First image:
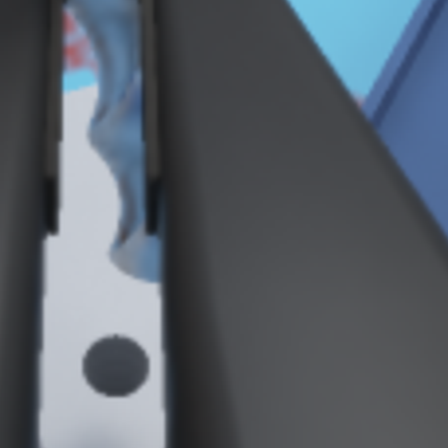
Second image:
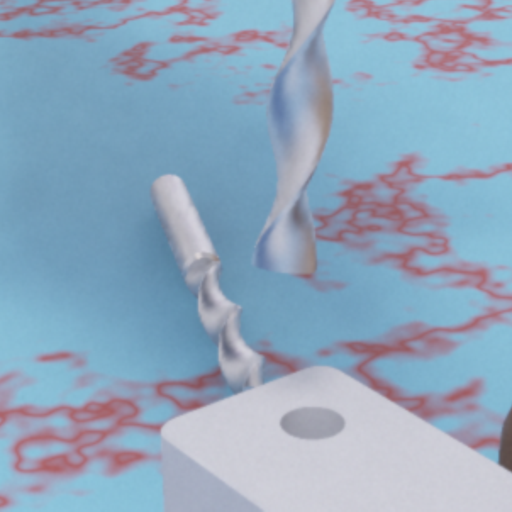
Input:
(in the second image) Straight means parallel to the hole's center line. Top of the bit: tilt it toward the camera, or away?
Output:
Toward
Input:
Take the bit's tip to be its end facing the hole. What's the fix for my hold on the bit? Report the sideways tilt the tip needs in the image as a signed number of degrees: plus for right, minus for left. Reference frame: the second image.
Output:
6°
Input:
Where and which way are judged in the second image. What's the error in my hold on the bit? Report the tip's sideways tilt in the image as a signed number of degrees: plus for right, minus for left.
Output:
-6°
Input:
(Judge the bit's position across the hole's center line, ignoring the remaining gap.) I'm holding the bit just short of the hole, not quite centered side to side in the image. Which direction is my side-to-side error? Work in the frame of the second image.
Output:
Leftward.
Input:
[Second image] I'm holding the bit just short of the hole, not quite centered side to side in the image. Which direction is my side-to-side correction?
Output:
Rightward.
